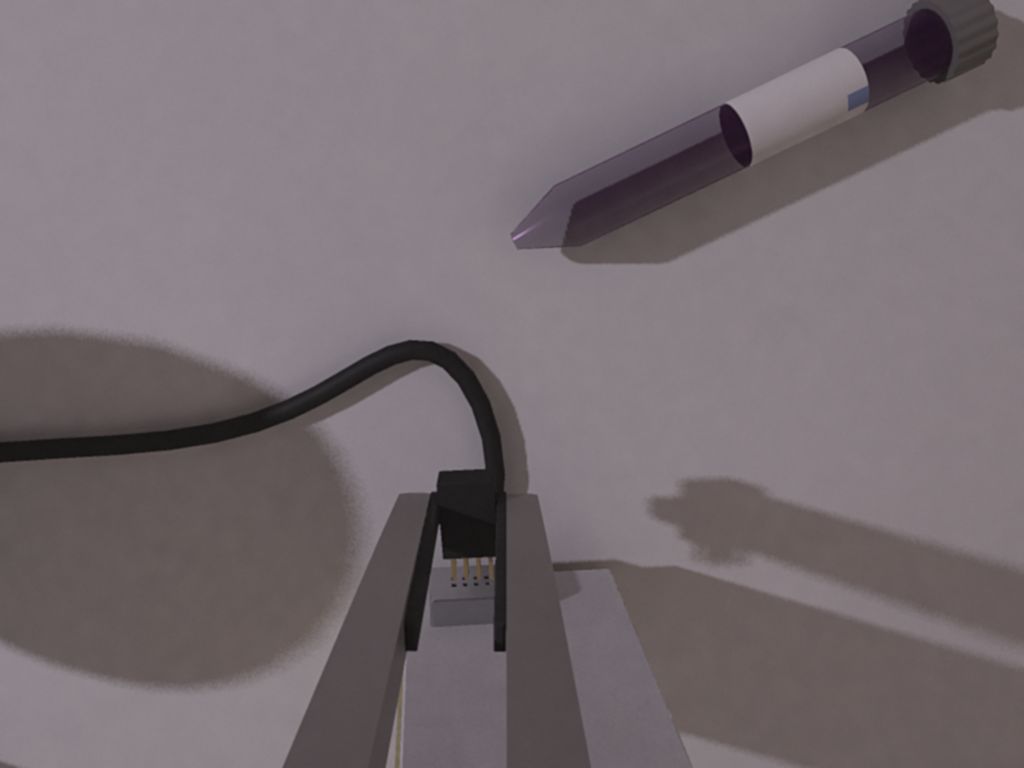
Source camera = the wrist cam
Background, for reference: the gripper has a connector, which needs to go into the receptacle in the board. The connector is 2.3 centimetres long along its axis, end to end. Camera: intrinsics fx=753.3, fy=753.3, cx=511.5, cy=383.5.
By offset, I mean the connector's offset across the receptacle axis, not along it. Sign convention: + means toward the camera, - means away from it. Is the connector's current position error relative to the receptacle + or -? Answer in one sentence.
The error is +.
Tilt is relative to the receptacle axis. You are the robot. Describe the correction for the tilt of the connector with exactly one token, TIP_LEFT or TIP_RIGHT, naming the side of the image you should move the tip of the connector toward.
TIP_LEFT
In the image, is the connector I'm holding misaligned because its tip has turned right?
Yes
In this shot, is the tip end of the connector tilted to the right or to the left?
It's tilted to the right.
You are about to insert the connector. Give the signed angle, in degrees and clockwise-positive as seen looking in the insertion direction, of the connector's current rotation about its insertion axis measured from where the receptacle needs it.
+6°
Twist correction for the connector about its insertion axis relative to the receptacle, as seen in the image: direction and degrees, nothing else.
counterclockwise 6°
